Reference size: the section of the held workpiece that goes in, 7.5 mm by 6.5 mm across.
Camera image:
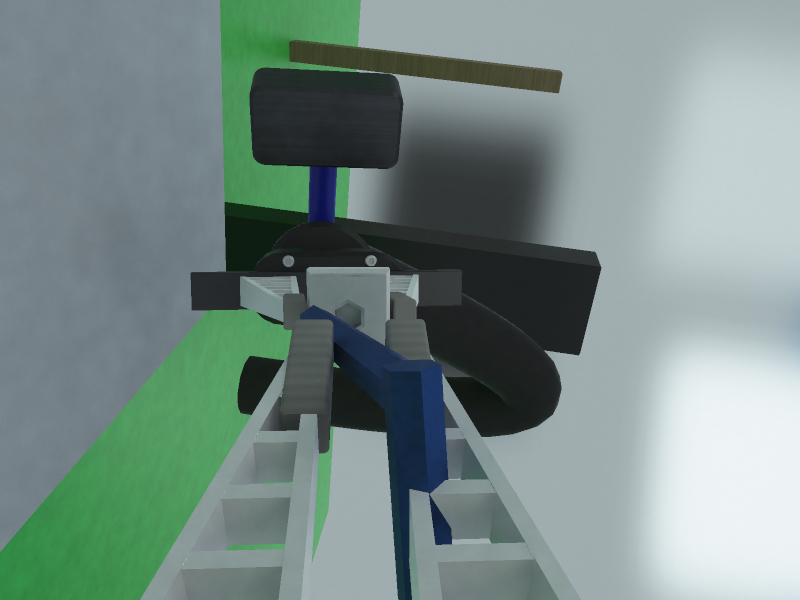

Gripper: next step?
Swing the held workpiece's back end 12.8 degrees to the left, pivoting on its leading end. Turn it 3.9 degrees clockwise, as seen from its back end. Move the held workpiece 7.4 mm to the right and 3.1 mm toward the bottom of the picture. Then slide it straight in.
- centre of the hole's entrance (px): [348, 318]
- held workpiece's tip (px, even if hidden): [314, 320]
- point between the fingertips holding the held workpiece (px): [359, 338]
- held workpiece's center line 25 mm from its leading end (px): [334, 336]
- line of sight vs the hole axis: 7.7 degrees
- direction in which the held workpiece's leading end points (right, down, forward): [-0.28, -0.09, 0.96]
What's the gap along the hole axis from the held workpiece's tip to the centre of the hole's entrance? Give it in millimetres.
Unclear when looking along the axis: probably 16 to 35 mm. A look from the side would settle it.
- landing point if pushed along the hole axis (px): [321, 306]
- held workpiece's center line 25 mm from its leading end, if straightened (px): [305, 338]
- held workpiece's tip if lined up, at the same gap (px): [346, 333]
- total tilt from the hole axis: 12.9 degrees
